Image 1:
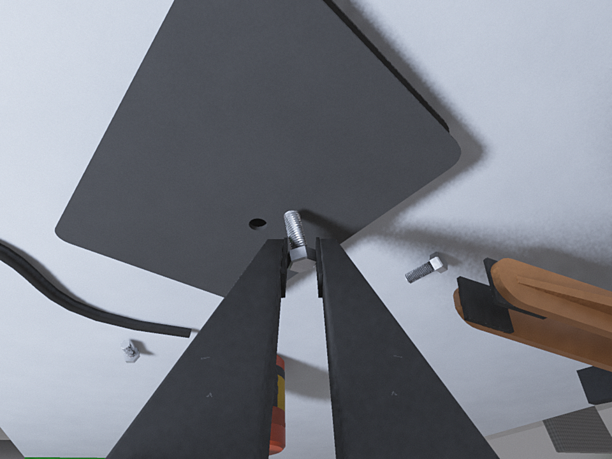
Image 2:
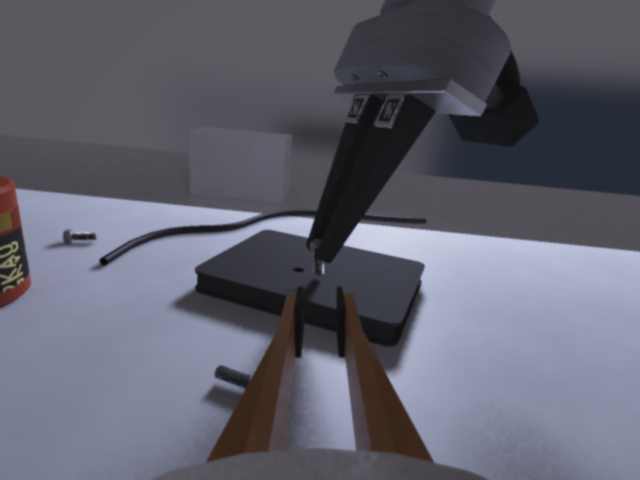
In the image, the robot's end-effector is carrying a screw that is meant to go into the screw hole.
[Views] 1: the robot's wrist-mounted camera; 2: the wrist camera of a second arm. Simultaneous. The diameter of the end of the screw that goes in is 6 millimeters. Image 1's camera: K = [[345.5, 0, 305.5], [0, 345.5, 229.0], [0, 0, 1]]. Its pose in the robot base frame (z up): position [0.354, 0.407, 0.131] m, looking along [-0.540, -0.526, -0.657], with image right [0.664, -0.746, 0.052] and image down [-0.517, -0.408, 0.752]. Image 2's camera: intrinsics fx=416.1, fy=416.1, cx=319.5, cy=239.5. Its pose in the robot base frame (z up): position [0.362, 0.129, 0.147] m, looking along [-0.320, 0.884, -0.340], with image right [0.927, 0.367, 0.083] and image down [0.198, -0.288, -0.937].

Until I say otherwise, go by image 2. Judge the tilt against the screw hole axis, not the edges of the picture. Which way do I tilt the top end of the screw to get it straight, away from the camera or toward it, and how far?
Away from the camera, 11 degrees
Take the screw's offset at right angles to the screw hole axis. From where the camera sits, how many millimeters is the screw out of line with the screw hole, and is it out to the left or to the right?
12 mm, to the right
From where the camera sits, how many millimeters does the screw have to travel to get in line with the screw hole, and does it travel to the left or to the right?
12 mm, to the left
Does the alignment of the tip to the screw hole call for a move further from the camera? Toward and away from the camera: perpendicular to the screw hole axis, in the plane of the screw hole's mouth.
yes
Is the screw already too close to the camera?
Yes
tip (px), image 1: (291, 214)
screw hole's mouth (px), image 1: (257, 224)
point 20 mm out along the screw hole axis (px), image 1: (255, 266)
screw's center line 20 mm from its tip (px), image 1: (302, 261)
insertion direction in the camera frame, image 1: [-0.05, -0.75, 0.66]
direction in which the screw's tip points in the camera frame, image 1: [-0.20, -0.81, 0.55]
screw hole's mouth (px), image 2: (298, 269)
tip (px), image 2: (318, 273)
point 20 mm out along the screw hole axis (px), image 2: (300, 240)
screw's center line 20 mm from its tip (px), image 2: (319, 245)
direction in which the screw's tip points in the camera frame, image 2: [-0.02, 0.86, 0.51]
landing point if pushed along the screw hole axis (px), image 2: (318, 278)
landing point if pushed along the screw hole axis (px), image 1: (291, 208)
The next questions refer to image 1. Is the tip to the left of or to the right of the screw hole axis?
right
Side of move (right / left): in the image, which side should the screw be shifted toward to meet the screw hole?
Left
